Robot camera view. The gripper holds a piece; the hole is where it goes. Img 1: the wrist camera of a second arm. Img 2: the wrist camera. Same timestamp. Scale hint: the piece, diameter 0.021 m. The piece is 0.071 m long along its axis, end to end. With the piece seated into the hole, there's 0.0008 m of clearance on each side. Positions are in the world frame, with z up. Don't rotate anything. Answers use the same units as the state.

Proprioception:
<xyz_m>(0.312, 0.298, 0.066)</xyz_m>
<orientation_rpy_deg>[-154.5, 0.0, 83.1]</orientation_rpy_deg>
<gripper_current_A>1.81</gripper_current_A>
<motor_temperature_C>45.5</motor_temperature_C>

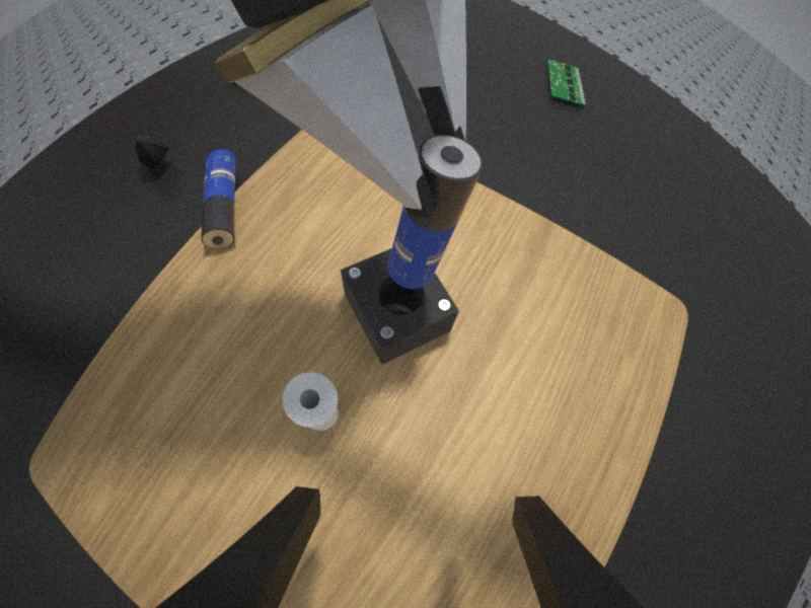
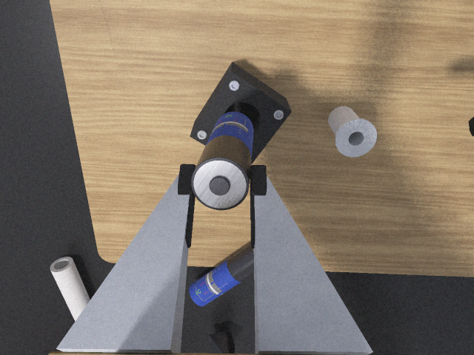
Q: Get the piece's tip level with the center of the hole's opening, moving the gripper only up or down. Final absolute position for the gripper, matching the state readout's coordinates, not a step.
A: (0.312, 0.298, 0.047)

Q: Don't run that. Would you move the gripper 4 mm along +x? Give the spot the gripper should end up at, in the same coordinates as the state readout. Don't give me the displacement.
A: (0.316, 0.298, 0.066)
